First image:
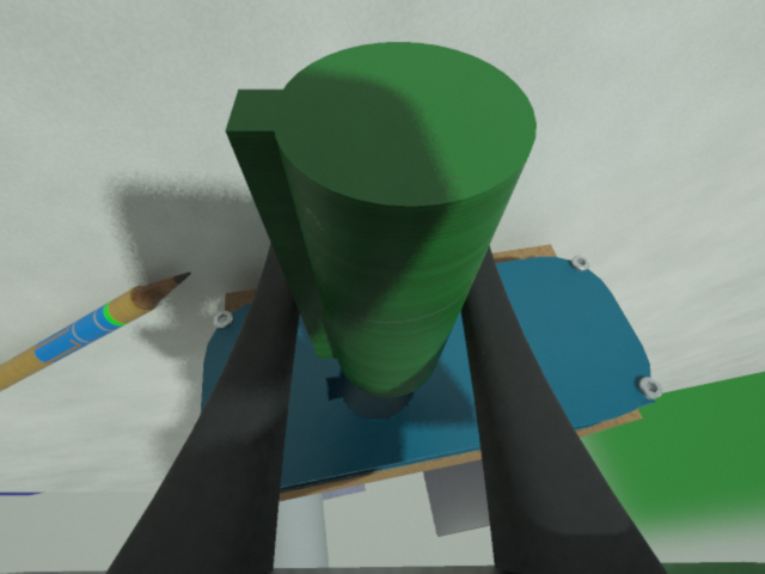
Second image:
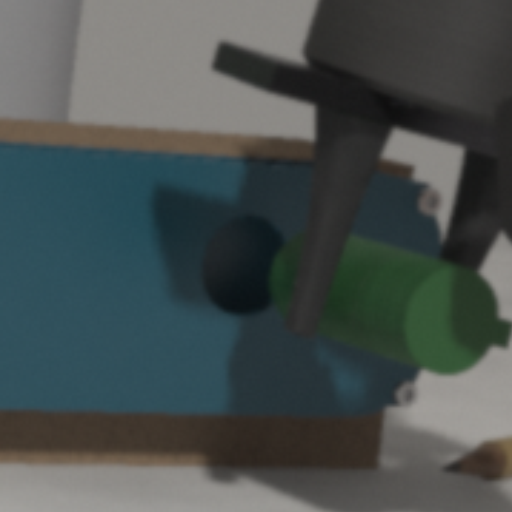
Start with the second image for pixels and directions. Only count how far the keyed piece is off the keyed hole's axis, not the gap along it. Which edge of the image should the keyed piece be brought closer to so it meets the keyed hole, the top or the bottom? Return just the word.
bottom
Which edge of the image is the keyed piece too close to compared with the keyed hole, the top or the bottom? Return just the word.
top
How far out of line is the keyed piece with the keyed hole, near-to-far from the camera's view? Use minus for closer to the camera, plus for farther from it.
-2 mm
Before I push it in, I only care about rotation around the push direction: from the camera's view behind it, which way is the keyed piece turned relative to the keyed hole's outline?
Clockwise
